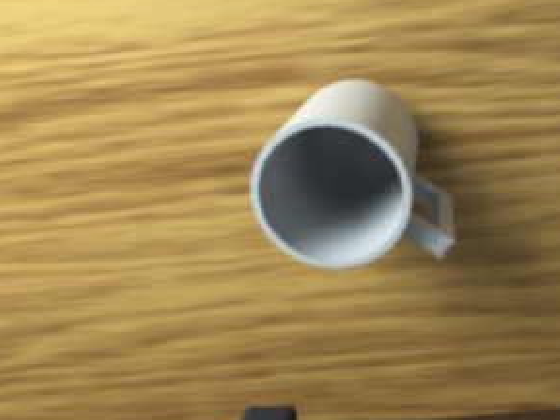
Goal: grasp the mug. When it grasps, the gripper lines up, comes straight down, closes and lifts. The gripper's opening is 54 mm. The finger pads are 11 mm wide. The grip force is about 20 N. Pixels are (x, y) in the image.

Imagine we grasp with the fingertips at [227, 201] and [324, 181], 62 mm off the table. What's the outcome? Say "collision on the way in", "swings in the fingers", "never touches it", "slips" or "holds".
holds
